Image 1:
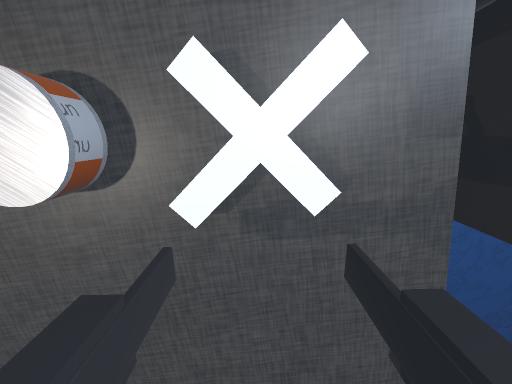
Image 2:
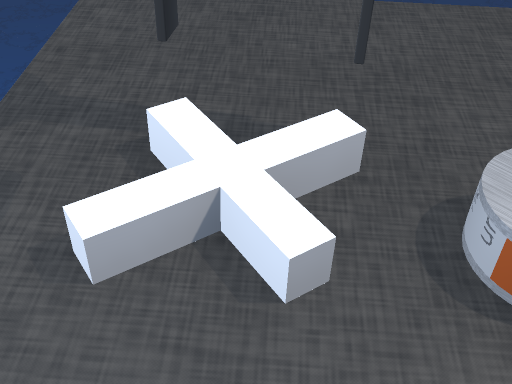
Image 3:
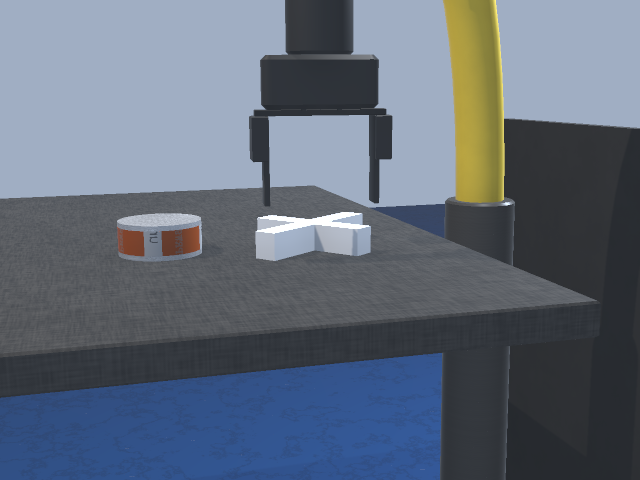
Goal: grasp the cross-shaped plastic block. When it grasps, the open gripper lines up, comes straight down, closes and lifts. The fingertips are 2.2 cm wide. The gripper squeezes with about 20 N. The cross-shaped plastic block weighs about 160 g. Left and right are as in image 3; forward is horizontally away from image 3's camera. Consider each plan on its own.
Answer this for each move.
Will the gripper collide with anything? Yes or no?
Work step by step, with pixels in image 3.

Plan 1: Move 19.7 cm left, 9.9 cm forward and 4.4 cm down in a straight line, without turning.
Path of the gripper's tip: (320, 203) to (140, 231)
Height above the table: 5.7 cm to 1.3 cm
After 11.4 cm, a finger hits the can at (170, 221).
Answer: Yes

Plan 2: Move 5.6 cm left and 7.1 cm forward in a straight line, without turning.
Path of the gripper's tip: (320, 203) to (267, 194)
Height above the table: 5.7 cm to 5.7 cm
Nothing is in the way.
Answer: No

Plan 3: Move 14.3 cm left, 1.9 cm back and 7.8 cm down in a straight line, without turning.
Path of the gripper's tip: (320, 203) to (173, 287)
Height above the table: 5.7 cm to -2.1 cm
After 10.4 cm, a finger hits the cross-shaped plastic block at (277, 232).
Answer: Yes
